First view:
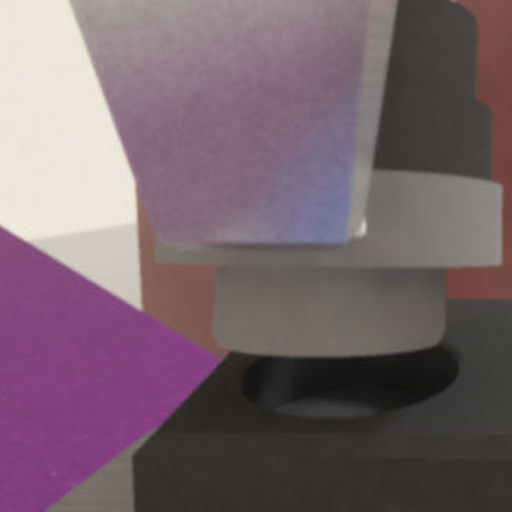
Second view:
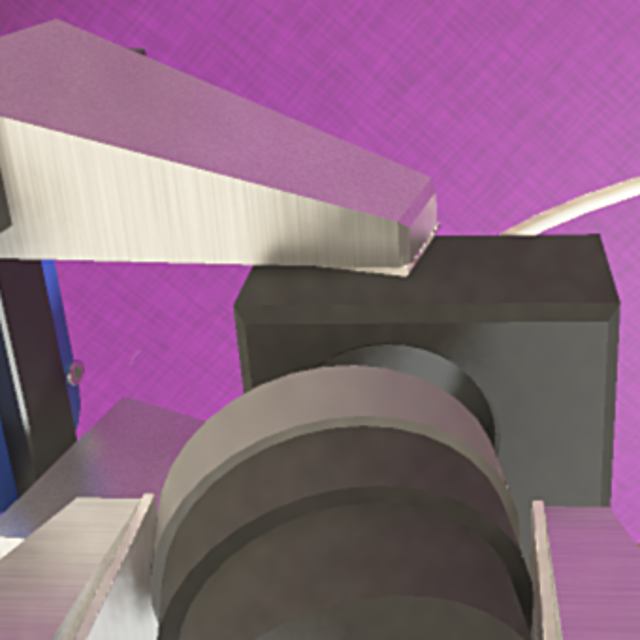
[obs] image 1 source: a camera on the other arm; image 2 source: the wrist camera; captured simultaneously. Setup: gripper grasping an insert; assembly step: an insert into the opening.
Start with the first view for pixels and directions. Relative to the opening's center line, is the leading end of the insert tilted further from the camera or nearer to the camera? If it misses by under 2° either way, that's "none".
Nearer

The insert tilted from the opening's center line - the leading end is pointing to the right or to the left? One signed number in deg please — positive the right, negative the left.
-3

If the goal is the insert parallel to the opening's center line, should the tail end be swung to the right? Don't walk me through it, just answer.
No

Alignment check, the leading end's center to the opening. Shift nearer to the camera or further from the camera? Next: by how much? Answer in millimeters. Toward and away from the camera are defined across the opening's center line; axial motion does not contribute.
7.4 mm further

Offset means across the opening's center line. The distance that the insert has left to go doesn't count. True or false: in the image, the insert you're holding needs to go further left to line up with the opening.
False

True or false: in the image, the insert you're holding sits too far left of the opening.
True
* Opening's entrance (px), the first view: (352, 365)
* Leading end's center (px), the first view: (331, 340)
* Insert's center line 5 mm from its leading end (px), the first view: (333, 298)
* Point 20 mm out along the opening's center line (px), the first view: (349, 216)
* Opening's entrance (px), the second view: (391, 437)
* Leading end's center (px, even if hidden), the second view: (328, 462)
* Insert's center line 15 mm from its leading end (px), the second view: (339, 545)
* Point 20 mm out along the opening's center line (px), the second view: (377, 545)
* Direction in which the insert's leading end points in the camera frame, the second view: [-0.21, -0.35, 0.91]
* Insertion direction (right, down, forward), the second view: [0.03, -0.36, 0.93]
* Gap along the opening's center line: 6.3 mm
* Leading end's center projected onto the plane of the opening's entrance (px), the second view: (334, 432)
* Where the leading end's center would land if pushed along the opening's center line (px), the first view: (332, 390)

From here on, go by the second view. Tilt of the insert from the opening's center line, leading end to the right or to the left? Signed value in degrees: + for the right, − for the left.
-13

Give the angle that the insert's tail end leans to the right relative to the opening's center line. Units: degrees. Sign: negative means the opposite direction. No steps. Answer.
13
